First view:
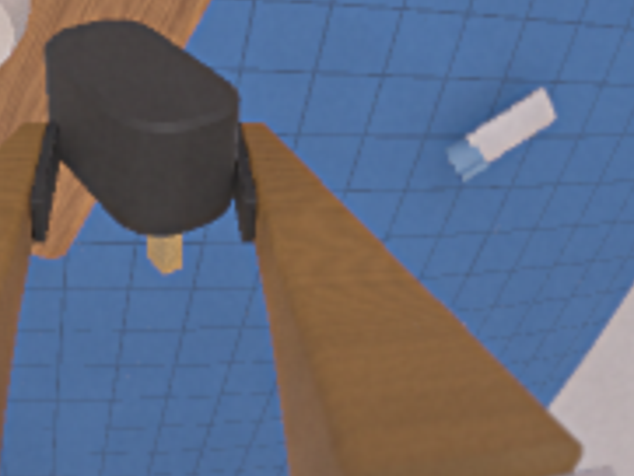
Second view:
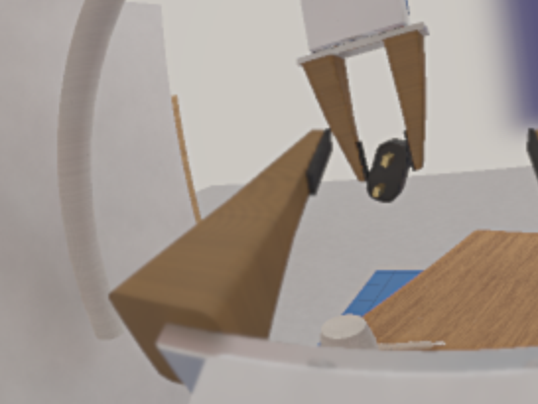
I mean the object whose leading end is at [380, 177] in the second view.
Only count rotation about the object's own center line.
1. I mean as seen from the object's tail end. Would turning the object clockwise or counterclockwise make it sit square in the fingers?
Clockwise
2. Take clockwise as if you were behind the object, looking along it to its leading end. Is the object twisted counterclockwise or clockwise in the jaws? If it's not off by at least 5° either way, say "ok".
Counterclockwise
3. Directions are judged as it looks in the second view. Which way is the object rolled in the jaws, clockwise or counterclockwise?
Clockwise
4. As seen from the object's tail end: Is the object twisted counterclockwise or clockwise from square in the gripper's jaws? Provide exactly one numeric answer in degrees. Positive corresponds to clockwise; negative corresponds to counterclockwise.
-30.8
